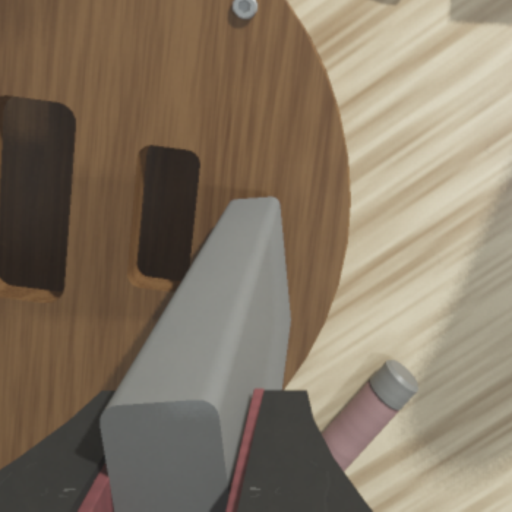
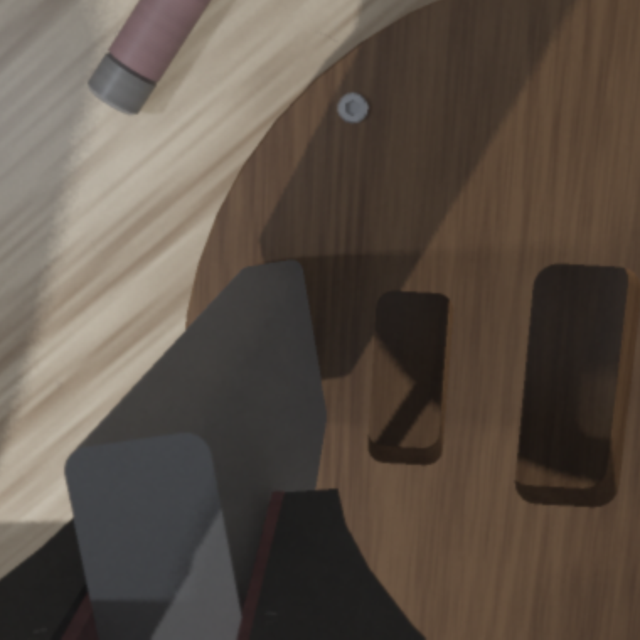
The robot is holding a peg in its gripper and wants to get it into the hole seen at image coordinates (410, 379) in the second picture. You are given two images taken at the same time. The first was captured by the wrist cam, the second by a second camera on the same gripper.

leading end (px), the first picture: [259, 265]
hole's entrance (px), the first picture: [163, 220]
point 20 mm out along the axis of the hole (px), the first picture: [134, 246]
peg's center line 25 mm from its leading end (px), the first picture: [244, 317]
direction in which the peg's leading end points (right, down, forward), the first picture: [0.00, -0.20, 0.98]
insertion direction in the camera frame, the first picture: [0.00, -0.16, 0.99]
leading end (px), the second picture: [283, 347]
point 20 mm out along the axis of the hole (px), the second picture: [417, 428]
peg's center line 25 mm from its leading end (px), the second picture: [261, 399]
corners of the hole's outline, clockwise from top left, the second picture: [377, 289], [454, 293], [441, 466], [366, 462]
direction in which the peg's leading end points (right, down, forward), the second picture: [0.01, -0.11, 0.99]
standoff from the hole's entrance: 3.8 mm
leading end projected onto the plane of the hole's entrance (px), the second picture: [285, 340]
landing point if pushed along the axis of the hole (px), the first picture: [261, 259]

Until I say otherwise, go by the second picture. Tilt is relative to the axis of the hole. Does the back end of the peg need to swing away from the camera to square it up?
Yes

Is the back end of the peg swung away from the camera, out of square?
No

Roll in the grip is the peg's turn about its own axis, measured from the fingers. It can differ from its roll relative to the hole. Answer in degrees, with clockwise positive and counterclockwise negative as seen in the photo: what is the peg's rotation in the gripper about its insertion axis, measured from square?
-4°

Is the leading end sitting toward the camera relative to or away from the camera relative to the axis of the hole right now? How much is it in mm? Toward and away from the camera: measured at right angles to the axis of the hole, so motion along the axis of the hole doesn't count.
toward, 5.4 mm

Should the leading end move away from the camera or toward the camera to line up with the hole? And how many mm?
away, 5.4 mm

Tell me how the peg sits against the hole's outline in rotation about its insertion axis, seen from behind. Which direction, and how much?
Counterclockwise, 12 degrees

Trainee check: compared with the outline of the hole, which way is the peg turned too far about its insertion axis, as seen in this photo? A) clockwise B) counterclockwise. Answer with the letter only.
B
